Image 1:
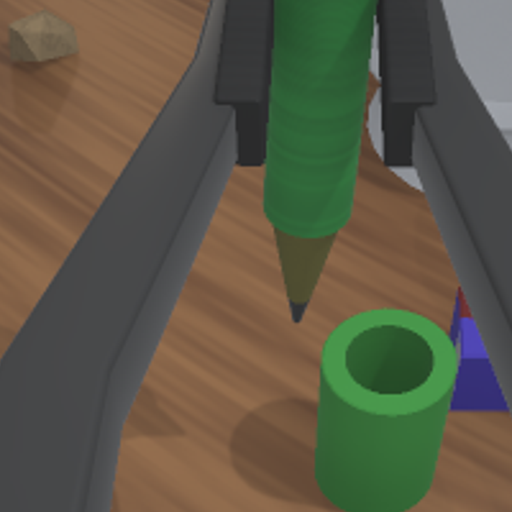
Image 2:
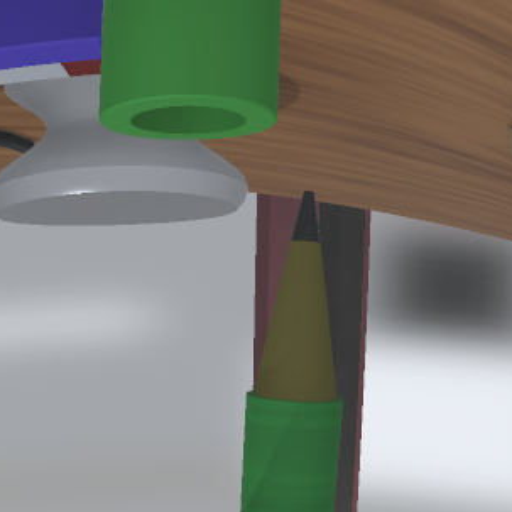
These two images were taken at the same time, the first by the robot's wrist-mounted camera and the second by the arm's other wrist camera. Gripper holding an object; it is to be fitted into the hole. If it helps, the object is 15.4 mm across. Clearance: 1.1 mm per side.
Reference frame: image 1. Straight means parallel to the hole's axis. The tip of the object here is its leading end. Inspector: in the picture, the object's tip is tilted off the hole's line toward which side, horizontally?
Left
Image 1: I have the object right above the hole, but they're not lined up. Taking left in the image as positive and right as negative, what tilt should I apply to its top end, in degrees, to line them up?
2°
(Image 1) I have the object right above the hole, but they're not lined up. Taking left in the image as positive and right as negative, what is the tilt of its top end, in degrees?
-2°
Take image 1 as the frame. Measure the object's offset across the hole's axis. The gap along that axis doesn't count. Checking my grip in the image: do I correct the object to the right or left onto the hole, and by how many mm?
Right, 18.5 mm
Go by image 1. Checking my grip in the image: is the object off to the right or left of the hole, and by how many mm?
Left, 18.5 mm
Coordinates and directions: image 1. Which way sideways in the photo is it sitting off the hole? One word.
left
